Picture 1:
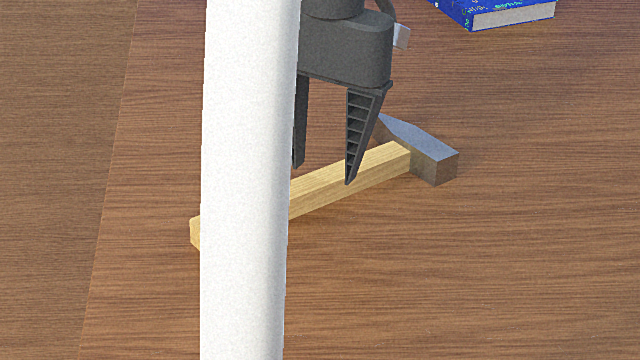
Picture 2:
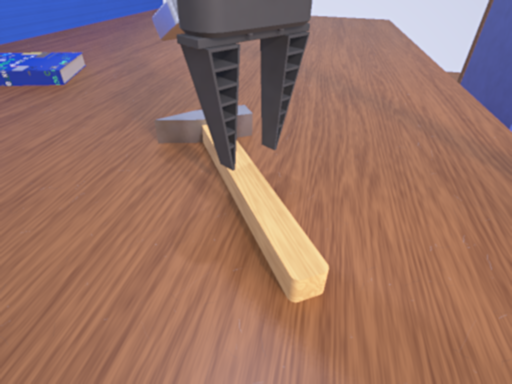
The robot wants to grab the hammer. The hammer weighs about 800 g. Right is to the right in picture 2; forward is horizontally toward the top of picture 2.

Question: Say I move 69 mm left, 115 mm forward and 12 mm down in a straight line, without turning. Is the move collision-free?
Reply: No
